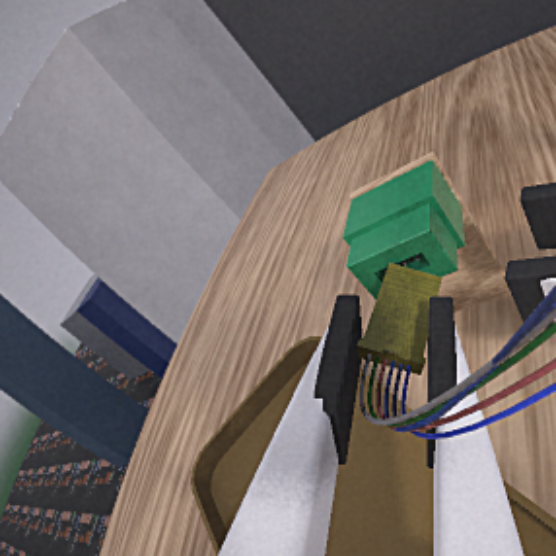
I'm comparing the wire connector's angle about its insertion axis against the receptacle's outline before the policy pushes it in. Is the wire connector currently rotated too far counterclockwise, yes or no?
No.
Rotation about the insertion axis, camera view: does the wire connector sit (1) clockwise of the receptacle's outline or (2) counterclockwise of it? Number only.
1
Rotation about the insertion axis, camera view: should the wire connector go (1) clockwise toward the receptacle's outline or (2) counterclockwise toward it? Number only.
2
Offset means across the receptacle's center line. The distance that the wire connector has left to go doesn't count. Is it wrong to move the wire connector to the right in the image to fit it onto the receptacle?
Yes
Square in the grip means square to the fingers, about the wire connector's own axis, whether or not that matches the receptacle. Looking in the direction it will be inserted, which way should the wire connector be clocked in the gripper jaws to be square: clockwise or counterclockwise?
Counterclockwise
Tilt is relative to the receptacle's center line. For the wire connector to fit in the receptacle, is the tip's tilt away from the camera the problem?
No
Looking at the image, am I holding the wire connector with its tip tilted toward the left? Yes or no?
No
